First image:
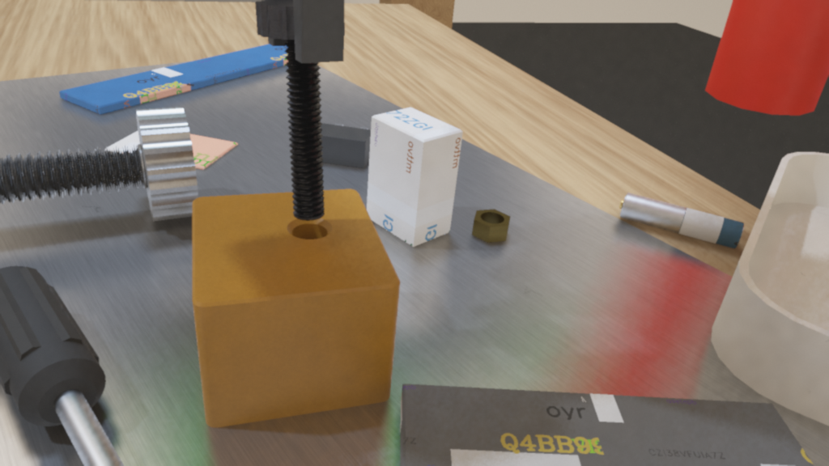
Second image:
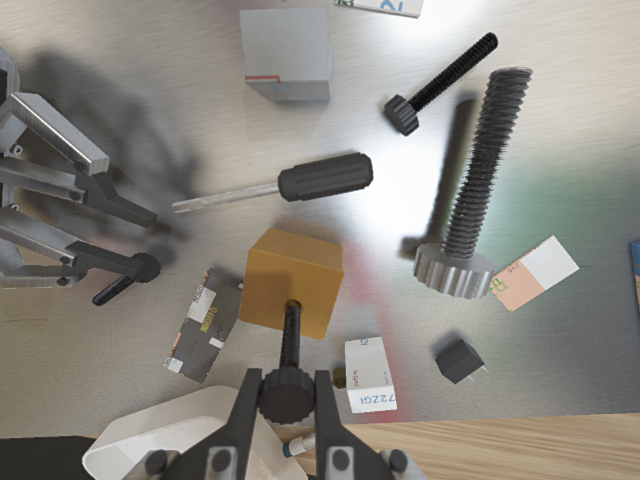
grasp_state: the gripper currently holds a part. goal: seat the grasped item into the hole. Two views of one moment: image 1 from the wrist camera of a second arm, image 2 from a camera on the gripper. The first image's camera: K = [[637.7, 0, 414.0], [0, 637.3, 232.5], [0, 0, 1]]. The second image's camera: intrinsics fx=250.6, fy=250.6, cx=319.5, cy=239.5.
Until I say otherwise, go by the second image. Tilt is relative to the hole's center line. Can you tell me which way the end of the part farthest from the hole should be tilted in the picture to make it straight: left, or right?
Left
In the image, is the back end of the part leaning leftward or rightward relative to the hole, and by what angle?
Rightward, 7°
